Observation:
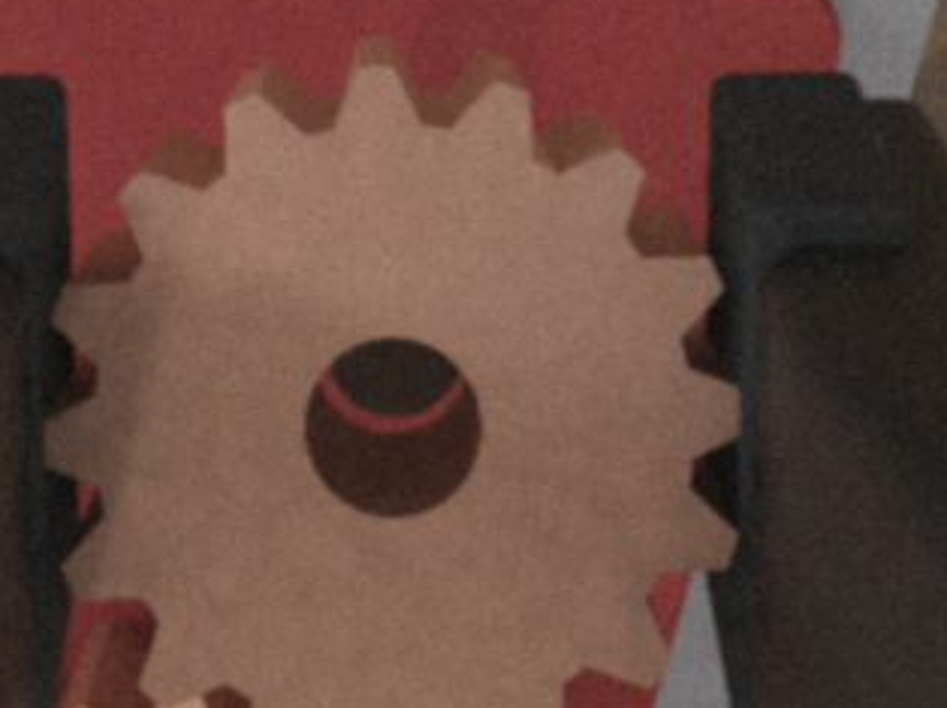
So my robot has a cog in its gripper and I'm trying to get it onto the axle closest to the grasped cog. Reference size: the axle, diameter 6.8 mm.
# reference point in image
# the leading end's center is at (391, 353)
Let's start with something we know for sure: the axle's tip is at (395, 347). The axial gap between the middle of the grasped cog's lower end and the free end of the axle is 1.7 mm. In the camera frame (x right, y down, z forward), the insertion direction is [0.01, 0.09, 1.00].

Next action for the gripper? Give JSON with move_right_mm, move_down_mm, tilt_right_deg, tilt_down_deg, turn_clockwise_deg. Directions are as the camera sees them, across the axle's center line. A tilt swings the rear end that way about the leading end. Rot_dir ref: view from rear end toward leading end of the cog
{"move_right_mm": 0.2, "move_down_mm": 0.0, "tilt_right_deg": 0, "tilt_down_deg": 0, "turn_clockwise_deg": 0}
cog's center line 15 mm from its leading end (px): (392, 410)
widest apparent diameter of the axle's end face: 141 px
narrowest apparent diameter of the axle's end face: 138 px
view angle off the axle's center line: 9.1 degrees
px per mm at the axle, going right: 20.6
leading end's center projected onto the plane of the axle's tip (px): (391, 347)
